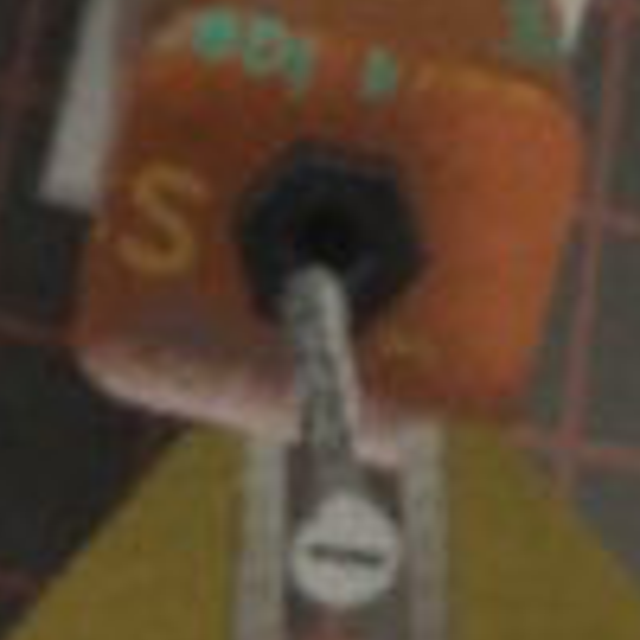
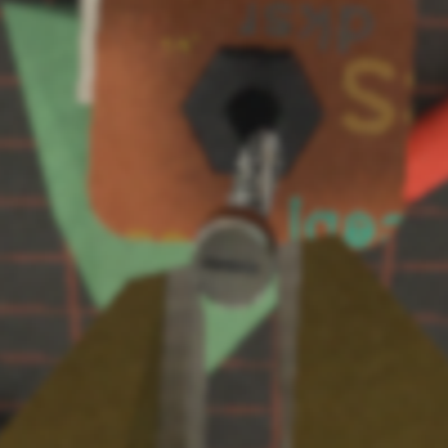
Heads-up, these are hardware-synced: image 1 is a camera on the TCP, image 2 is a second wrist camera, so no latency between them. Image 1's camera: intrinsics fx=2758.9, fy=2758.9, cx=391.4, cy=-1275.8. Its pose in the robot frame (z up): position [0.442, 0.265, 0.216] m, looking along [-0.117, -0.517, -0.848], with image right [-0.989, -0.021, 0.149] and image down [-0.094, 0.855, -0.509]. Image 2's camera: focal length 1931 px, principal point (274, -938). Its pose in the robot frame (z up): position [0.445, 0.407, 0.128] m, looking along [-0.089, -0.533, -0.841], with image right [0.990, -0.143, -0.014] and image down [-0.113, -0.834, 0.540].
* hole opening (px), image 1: (327, 248)
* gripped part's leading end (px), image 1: (312, 295)
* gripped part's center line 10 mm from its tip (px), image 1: (331, 440)
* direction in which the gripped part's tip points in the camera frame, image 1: [-0.12, -0.15, 0.98]
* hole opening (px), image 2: (253, 116)
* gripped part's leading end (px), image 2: (264, 152)
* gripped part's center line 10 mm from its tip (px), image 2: (246, 215)
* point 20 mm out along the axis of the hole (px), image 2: (254, 281)
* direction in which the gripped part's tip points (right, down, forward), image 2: [0.12, 0.11, 0.99]
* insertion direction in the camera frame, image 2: [-0.01, -0.01, 1.00]
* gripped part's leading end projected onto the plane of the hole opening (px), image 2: (263, 117)
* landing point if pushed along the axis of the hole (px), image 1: (313, 244)

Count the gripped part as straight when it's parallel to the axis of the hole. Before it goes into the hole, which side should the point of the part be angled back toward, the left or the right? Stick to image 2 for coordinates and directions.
It should be angled back toward the left.

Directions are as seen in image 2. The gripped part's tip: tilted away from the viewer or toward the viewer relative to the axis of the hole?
away

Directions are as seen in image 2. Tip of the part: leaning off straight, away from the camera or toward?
Away

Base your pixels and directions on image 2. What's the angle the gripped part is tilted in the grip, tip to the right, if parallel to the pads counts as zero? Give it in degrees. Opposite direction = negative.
6.2

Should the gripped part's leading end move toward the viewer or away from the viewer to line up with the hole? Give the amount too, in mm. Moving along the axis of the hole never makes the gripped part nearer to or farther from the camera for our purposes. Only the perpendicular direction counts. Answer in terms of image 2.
0.1 mm toward

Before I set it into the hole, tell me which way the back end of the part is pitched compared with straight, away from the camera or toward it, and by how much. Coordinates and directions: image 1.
Away from the camera by 8.3°
